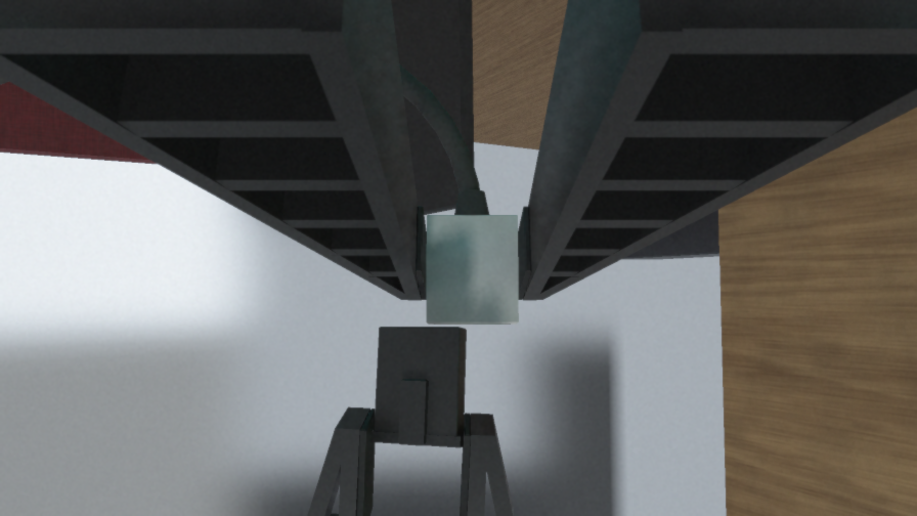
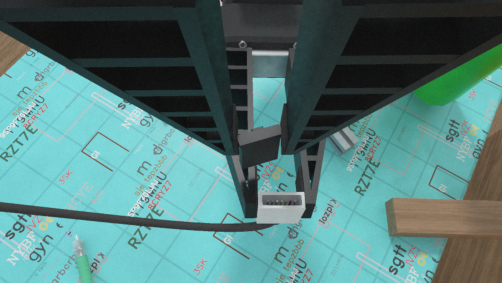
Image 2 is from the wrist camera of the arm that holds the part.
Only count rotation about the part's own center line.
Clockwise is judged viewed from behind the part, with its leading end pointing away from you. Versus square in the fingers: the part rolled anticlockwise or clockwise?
Anticlockwise

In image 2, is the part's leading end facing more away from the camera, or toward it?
Away

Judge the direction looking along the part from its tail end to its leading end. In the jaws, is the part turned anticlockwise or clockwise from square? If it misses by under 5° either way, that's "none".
Anticlockwise
